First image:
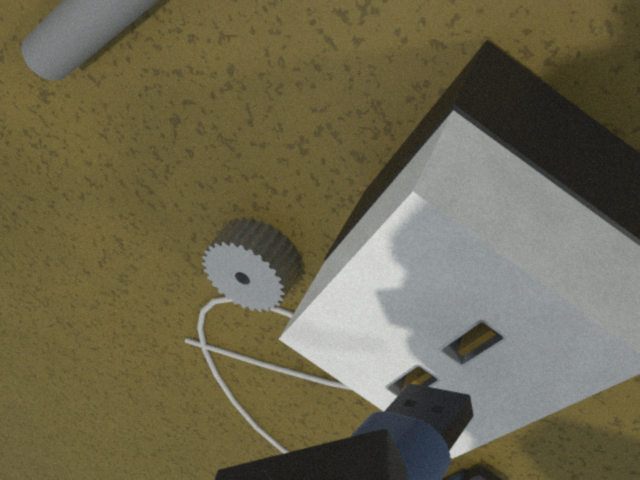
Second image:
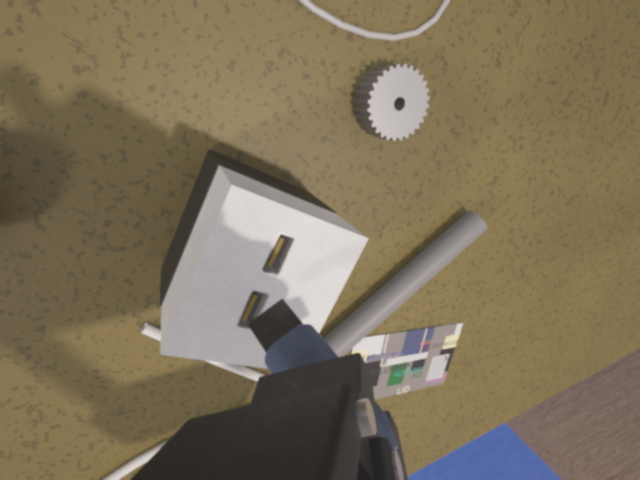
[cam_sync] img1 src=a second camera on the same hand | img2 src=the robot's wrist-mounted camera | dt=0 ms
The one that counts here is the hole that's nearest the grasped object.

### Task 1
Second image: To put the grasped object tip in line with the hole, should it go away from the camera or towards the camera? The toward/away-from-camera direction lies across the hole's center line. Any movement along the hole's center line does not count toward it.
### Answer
away
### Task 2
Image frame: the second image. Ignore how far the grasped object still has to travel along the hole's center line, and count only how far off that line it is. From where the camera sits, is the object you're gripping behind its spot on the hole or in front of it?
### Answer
In front
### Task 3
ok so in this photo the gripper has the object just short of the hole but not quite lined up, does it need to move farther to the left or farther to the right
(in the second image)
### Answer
farther to the left
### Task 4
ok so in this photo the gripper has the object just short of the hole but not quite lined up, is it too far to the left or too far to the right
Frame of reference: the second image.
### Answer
too far to the right
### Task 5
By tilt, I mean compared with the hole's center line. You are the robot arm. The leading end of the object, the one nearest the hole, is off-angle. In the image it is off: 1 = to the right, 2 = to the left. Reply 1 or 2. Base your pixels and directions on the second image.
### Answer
2
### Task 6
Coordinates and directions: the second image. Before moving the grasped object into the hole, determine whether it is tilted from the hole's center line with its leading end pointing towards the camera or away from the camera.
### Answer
towards
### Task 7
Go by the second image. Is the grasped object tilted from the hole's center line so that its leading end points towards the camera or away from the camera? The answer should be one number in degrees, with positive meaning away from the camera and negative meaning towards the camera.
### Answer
-16
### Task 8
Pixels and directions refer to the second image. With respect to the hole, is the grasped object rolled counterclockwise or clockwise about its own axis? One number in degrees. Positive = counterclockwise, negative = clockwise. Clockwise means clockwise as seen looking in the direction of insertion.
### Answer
-39
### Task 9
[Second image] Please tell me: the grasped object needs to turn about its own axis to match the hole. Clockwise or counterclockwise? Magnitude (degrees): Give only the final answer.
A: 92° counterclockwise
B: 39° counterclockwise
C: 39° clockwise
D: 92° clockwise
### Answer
B
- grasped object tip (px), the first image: x=440, y=398
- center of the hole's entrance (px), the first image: x=471, y=344
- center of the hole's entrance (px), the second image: x=252, y=310
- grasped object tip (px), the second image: x=267, y=314
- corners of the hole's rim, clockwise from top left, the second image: x=253, y=291, x=267, y=295, x=252, y=328, x=237, y=325
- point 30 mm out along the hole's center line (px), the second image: x=278, y=378
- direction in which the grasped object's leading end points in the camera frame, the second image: [-0.57, -0.51, 0.64]
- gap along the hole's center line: 10 mm
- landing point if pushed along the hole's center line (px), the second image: x=259, y=296
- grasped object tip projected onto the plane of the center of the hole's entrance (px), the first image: x=454, y=355
